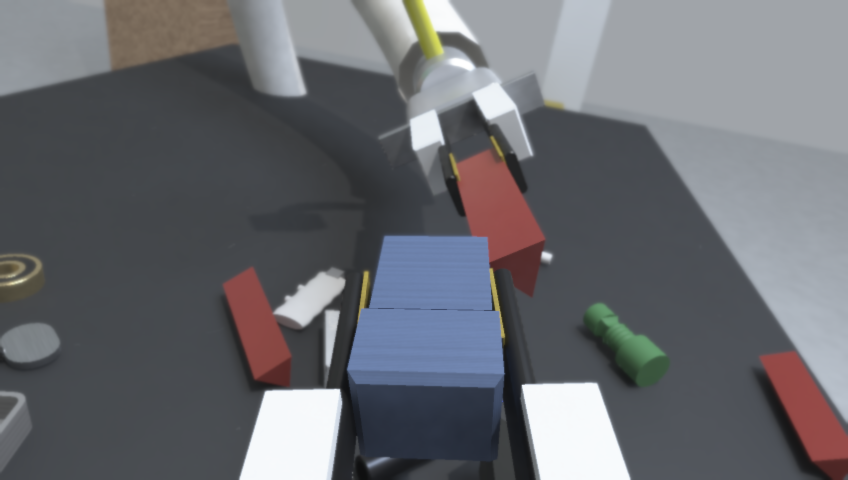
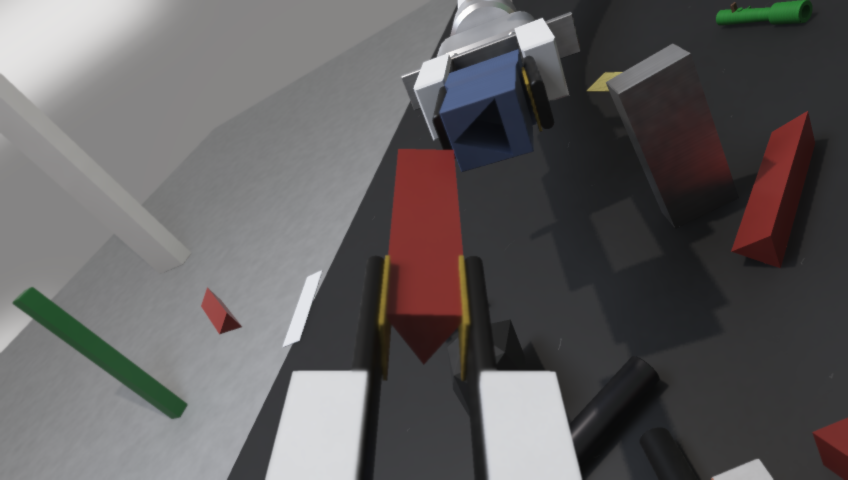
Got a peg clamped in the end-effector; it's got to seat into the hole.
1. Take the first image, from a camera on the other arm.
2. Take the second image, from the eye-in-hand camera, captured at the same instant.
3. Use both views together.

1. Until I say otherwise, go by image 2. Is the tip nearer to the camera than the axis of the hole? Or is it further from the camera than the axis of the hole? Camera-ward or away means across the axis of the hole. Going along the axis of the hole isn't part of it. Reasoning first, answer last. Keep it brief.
Image 2: tip at (425, 163), hole at (486, 132)
Image 1: tip at (519, 268), hole at (436, 271)
Let g be the gap along the axis, d the offset away from image 2's camera, and s the offset to the right in image 2
s ≈ -20.2 mm
In image 2 it looks 15.0 mm out along the axis: 0.35 g + 0.93 d + 0.12 s = 15.0
In image 1 it looks 2.7 mm out along the axis: 0.61 g - 0.64 d - 0.48 s = 2.7
Solving: g = 5.9 mm, d = 16.5 mm
So: further
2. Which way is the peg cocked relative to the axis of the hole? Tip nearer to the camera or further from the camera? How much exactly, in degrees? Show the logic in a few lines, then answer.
Tip at (425, 163)
50 mm back along its center line: (425, 236)
If it were straight, that would be at (402, 226)
The difference has a component of 4.8 px further from the camera
At about 2.64 px/mm, that's 4.8 / 2.64 = 1.8 mm
Its back end leans asin(1.8 / 50) = 2° that way, so its tip points nearer to the camera
So: 2 degrees nearer
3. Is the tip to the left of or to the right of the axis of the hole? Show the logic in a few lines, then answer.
Tip at (425, 163), hole at (486, 132)
Gap along the axis ≈ 6.0 mm
Pushed straight in, it lands at (427, 157)
Its miss has a component of 50.9 px to the left
Scale that way ≈ 2.52 px/mm
Offset = 50.9 / 2.52 = 20.2 mm
So: left
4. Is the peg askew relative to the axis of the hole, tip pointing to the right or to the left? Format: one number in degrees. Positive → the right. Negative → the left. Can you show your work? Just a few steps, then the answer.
Tip at (425, 163)
50 mm back along its center line: (425, 236)
If it were straight, that would be at (402, 226)
The difference has a component of 24.0 px to the right
At about 3.11 px/mm, that's 24.0 / 3.11 = 7.7 mm
Its back end leans asin(7.7 / 50) = 9° that way, so its tip points to the left
So: -9
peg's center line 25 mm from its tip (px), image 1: (505, 232)
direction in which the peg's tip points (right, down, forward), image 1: [0.05, 0.46, -0.89]
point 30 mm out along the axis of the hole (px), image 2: (482, 163)
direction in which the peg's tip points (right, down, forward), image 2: [0.00, -0.58, 0.81]
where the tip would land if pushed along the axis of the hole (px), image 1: (521, 280)
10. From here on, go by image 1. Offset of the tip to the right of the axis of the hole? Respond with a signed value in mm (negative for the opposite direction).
25.8
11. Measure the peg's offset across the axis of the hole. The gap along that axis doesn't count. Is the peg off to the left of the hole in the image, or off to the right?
It's off to the right.
